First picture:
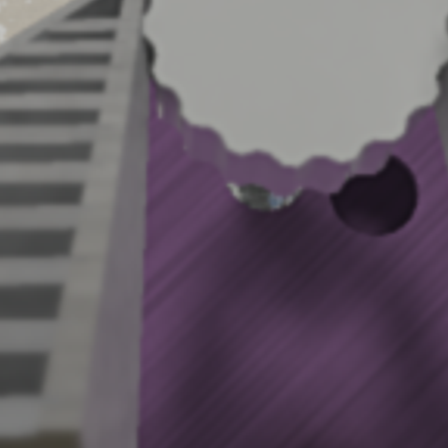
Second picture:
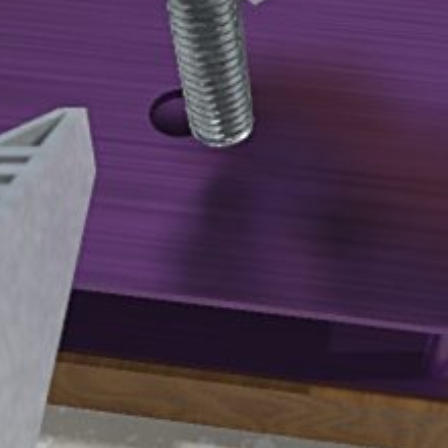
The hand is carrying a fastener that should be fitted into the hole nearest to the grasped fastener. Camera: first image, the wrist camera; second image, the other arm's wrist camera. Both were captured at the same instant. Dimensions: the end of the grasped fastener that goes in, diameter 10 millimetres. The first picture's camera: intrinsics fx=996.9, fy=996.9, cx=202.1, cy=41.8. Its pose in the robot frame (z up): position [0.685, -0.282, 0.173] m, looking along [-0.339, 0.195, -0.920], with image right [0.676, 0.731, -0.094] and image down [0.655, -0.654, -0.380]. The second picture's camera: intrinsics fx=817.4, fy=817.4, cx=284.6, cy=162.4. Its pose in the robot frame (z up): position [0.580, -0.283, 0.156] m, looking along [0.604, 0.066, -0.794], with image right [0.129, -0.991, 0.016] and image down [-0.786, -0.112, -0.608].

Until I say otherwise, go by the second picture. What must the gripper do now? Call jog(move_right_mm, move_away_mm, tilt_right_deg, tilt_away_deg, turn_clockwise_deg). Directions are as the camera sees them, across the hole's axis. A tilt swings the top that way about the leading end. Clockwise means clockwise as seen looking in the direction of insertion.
jog(-6.4, 11.6, 3, -4, 0)
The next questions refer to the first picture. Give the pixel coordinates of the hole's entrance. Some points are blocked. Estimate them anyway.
(374, 192)
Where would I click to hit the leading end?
(265, 170)
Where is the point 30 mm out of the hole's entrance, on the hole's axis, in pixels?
(393, 117)
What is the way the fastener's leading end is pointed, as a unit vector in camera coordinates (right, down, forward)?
[0.00, 0.39, 0.92]
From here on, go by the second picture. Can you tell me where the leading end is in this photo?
(222, 125)
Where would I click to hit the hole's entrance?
(181, 112)
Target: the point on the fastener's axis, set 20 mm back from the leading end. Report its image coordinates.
(207, 24)
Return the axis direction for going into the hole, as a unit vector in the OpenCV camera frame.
[-0.02, 0.61, 0.79]
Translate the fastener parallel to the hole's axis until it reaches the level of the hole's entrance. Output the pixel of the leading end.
(224, 161)
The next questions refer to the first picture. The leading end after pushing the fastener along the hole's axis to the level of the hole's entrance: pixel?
(268, 189)
